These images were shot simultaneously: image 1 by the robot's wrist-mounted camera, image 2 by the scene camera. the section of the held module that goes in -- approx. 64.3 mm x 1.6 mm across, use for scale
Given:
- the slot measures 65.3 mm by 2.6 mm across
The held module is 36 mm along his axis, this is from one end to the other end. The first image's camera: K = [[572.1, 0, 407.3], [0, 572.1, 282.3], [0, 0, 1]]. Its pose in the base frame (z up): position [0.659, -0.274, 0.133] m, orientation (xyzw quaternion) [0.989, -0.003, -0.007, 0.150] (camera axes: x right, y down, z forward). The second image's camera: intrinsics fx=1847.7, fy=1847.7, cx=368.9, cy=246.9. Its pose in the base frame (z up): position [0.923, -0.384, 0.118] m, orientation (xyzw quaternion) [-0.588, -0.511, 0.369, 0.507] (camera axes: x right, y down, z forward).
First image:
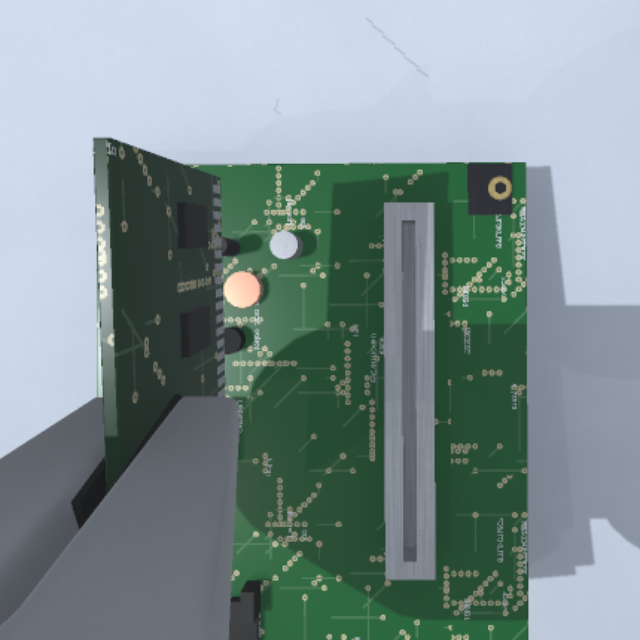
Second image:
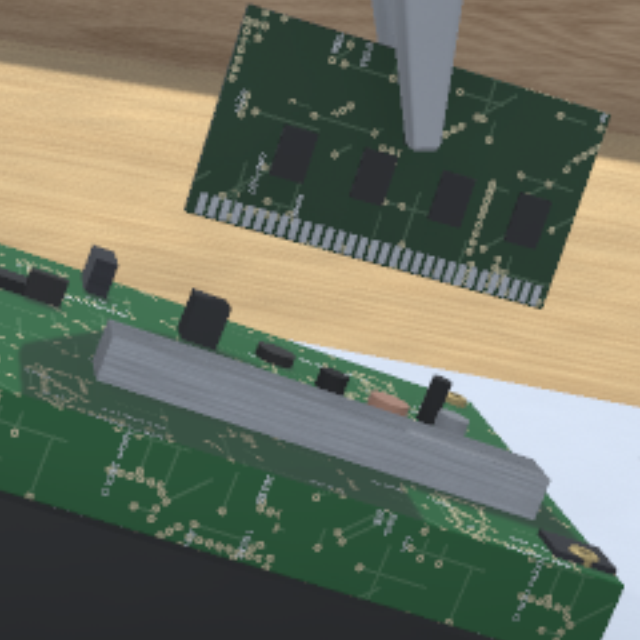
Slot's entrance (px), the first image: (409, 391)
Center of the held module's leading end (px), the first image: (220, 378)
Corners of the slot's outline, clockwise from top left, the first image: (402, 221), (415, 221), (417, 560), (403, 560)
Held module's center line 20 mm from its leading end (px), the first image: (172, 416)
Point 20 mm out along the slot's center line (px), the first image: (408, 415)
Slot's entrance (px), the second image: (333, 400)
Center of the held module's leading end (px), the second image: (367, 261)
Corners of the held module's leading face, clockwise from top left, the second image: (190, 211), (533, 305), (536, 308), (191, 214)
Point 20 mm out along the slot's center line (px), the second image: (382, 281)
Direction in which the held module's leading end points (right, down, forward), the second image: [-0.31, 0.93, 0.19]
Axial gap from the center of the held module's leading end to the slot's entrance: 1.74 cm
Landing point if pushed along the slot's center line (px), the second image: (329, 355)
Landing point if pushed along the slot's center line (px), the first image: (251, 363)
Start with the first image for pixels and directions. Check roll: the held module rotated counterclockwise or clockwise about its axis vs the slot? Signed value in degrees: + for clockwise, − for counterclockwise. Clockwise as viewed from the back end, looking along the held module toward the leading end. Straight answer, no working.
0
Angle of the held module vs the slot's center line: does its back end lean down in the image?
Yes
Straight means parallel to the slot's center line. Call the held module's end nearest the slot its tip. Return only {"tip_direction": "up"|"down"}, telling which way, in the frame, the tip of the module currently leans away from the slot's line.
{"tip_direction": "up"}
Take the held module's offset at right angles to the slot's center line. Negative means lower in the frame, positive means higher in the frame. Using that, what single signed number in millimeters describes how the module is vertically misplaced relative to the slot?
+5.2 mm
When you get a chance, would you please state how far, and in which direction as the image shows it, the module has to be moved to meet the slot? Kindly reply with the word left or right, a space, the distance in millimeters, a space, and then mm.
right 30.4 mm
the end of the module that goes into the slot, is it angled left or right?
left
